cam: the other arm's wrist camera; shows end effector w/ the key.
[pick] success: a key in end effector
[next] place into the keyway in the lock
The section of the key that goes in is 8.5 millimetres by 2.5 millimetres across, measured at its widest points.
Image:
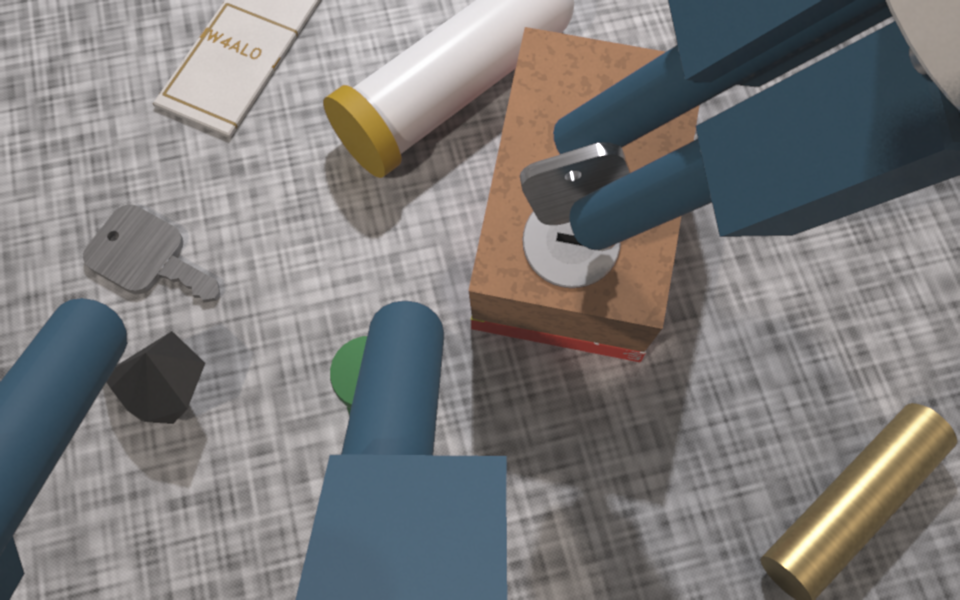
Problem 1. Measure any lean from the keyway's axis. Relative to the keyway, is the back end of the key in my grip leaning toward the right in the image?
No
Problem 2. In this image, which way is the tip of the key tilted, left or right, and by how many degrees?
Right, 19 degrees
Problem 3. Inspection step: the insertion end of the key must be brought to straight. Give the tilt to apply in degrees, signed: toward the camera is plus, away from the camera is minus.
-6°
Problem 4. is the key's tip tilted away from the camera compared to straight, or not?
no
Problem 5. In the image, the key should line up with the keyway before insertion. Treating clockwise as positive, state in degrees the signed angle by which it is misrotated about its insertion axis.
-21°
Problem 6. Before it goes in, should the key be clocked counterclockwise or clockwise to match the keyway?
clockwise
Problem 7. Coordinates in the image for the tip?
(606, 246)
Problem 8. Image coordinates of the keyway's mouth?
(571, 239)
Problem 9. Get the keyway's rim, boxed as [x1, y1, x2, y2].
[555, 232, 587, 247]
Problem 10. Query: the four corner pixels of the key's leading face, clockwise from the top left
(600, 243), (609, 241), (611, 249), (602, 251)
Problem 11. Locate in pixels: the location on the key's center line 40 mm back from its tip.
(573, 174)
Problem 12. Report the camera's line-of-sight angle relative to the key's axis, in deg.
29°
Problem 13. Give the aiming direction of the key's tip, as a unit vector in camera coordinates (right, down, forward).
[0.31, 0.40, 0.86]
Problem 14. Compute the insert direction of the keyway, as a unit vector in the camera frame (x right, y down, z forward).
[0.02, 0.23, 0.97]
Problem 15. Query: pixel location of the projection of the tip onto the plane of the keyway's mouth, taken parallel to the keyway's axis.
(605, 249)
